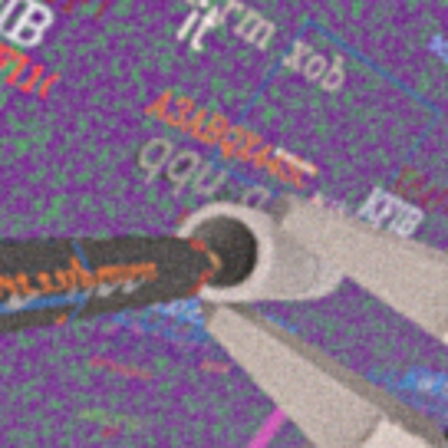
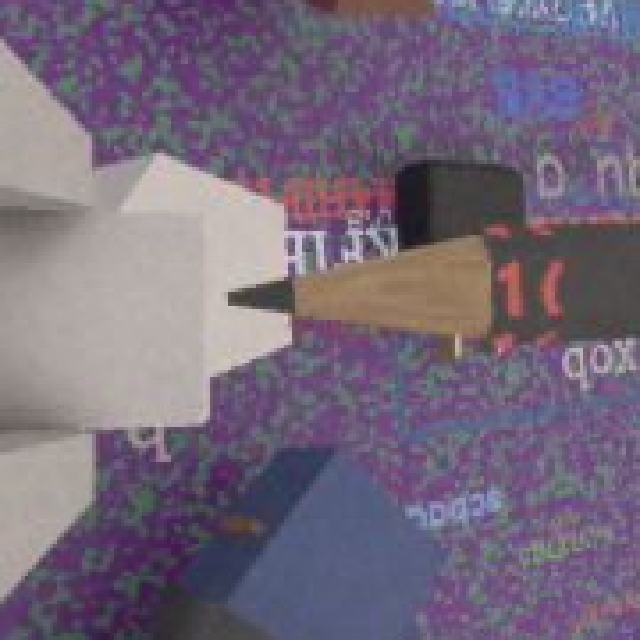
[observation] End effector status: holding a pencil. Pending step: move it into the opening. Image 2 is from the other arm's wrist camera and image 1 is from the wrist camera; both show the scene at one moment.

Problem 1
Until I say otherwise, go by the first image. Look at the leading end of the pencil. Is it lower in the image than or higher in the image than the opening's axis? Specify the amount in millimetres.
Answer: lower, 2 mm
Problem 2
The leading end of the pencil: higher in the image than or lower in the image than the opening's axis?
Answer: lower
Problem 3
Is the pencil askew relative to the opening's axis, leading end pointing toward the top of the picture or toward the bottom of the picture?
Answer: up
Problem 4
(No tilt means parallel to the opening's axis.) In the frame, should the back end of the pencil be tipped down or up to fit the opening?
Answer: up
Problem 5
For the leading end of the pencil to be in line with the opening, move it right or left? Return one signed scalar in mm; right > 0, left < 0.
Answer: 0
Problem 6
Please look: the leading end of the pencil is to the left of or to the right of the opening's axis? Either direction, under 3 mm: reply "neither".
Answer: neither
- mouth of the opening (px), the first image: [222, 252]
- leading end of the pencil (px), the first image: [218, 262]
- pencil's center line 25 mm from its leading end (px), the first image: [164, 268]
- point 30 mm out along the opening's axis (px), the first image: [160, 244]
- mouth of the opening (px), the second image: [207, 319]
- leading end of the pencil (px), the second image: [226, 298]
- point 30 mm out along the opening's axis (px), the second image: [622, 318]
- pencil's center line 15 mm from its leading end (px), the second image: [445, 288]
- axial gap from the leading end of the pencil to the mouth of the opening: 1 mm
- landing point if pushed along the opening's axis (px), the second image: [207, 298]
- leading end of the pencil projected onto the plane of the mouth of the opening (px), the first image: [220, 262]
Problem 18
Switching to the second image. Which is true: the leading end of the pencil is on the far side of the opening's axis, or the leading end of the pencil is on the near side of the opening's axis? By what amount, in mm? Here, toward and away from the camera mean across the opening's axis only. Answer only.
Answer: near side, 1 mm
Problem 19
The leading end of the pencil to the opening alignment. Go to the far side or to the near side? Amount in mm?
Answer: far side, 1 mm
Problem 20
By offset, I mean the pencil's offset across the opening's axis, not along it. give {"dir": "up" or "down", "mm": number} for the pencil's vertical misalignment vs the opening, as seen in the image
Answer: {"dir": "up", "mm": 1}
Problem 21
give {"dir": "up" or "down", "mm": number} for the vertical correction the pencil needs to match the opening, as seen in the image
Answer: {"dir": "down", "mm": 1}
